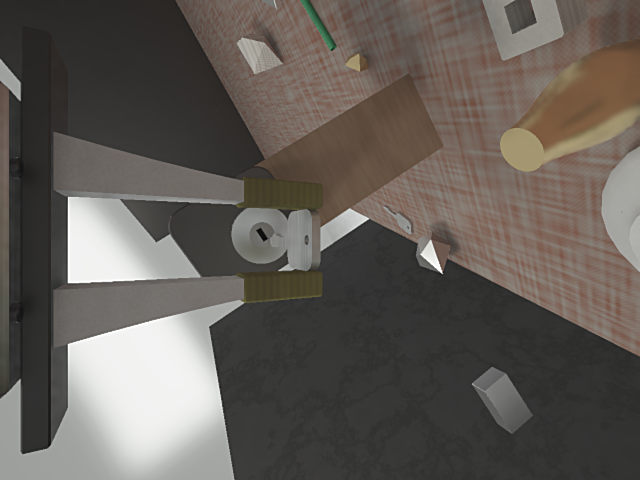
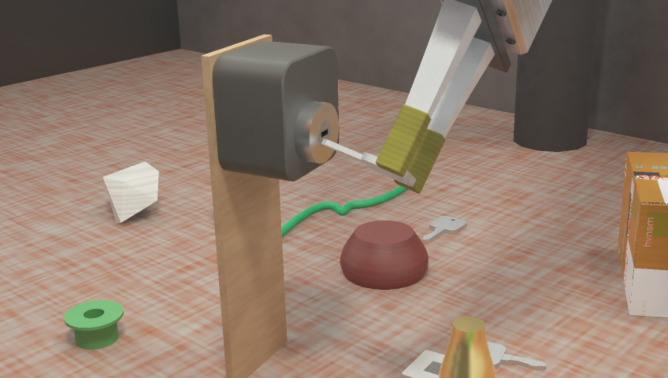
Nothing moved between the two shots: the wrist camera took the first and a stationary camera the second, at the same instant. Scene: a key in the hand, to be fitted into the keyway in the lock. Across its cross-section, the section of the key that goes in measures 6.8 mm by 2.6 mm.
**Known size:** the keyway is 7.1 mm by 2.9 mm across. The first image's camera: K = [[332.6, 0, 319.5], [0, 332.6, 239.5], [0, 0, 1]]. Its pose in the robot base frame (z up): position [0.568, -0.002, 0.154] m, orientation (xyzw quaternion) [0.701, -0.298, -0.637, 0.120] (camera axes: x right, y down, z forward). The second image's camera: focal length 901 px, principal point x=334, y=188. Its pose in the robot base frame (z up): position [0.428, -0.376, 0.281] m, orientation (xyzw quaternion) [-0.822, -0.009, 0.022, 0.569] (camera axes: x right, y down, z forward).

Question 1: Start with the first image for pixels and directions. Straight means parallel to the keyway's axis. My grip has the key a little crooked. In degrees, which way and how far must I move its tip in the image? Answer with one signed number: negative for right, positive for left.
-13°
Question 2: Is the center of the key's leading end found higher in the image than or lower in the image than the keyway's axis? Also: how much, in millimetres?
lower, 2.7 mm
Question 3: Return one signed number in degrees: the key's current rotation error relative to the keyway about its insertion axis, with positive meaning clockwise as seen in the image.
34
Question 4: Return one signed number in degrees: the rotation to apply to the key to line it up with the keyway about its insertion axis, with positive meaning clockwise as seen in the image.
-34
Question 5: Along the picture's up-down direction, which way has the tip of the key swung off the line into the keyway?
Downward
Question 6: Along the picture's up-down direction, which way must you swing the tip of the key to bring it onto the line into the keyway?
Upward
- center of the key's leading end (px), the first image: x=272, y=239
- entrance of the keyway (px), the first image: x=262, y=234
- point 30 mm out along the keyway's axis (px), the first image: x=268, y=241
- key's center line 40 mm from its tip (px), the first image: x=305, y=239
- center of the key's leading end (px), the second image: x=323, y=141
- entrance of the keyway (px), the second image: x=324, y=133
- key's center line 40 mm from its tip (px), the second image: x=393, y=171
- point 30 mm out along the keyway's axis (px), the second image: x=379, y=140
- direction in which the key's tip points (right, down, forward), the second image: [-0.85, -0.38, 0.38]
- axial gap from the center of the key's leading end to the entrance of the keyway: 1.9 mm
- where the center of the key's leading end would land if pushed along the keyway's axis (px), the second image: x=319, y=141
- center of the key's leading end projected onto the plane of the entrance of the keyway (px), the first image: x=271, y=239
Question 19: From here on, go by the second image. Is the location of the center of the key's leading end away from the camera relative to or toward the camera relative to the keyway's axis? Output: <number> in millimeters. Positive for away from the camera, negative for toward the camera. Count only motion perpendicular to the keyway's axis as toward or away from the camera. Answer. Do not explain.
-3.7
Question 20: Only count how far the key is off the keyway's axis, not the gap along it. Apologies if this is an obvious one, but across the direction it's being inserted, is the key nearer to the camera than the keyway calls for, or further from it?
nearer
